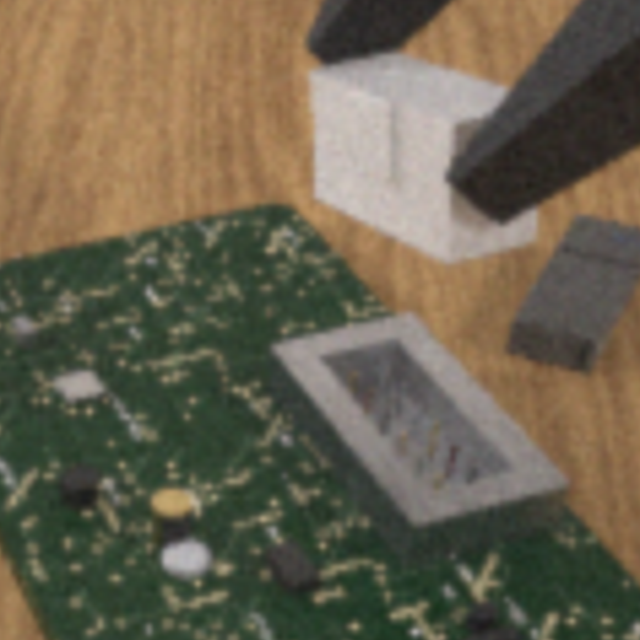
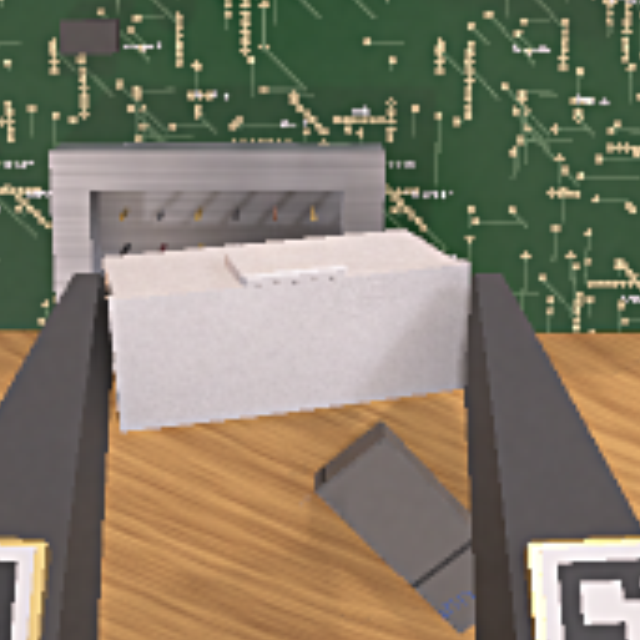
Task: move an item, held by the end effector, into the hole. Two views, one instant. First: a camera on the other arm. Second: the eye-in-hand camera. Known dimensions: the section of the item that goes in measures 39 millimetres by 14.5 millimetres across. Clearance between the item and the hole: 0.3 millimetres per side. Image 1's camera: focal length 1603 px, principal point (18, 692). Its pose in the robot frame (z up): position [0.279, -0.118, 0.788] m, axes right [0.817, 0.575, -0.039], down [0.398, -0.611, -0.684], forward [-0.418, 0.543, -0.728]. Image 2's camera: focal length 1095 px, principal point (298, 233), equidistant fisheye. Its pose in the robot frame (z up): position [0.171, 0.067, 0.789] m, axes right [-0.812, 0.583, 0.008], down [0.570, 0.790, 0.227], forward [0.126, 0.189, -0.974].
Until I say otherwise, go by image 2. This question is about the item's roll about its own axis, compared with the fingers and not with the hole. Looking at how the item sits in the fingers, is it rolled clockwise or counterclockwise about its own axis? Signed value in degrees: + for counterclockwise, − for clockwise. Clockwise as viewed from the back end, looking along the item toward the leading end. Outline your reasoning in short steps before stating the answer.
Across its leading end, its midline runs from (107, 313) to (405, 282)
Square in the fingers, that would run from (107, 306) to (405, 288)
So it's rolled about 3° counterclockwise
Answer: +3

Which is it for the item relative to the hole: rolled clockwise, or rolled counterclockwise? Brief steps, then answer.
Across its leading end, its midline runs from (107, 313) to (405, 282)
Matched to the hole, that would run from (107, 306) to (405, 288)
So it's rolled about 2° counterclockwise
Answer: counterclockwise
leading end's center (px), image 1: (418, 220)
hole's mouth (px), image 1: (412, 411)
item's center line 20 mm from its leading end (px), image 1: (421, 87)
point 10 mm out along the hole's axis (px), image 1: (421, 361)
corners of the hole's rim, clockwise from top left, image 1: (318, 356), (396, 338), (515, 470), (430, 492)
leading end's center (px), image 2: (260, 297)
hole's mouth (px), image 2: (216, 239)
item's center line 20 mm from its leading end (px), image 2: (297, 346)
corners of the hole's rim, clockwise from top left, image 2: (89, 191), (344, 191), (343, 286), (92, 284)
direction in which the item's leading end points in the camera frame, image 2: [-0.24, -0.21, 0.95]
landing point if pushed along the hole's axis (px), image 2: (265, 240)
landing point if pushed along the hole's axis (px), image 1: (392, 385)

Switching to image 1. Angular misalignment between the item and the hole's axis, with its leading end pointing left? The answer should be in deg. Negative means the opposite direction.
-8

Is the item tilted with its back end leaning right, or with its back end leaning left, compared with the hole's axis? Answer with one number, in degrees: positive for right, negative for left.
-8

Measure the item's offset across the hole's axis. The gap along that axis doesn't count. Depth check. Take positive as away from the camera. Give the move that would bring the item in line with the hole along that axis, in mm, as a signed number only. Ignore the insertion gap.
-6.5
